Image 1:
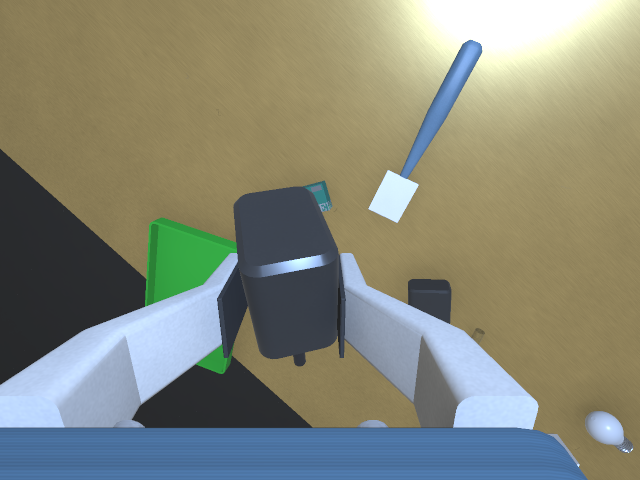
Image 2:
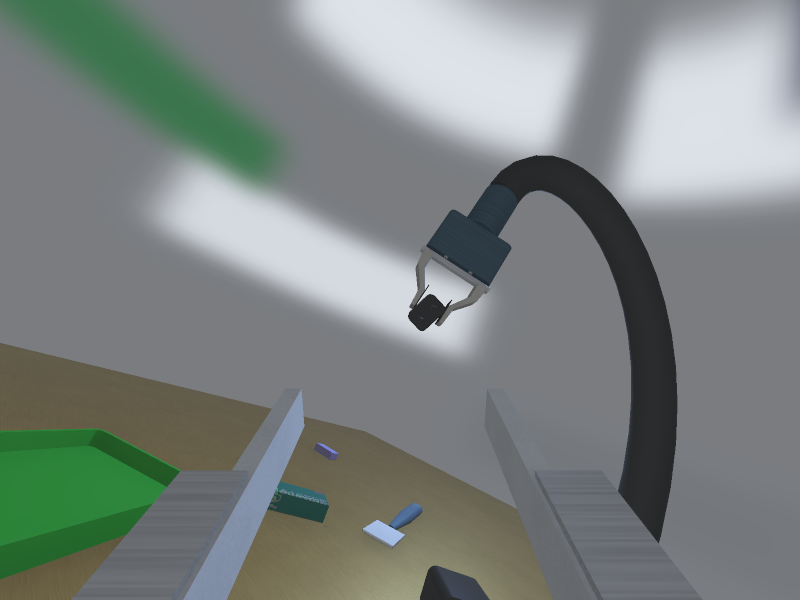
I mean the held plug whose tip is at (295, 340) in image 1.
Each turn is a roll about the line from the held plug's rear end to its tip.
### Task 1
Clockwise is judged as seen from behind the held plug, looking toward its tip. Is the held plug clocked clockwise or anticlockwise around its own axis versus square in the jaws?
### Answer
anticlockwise
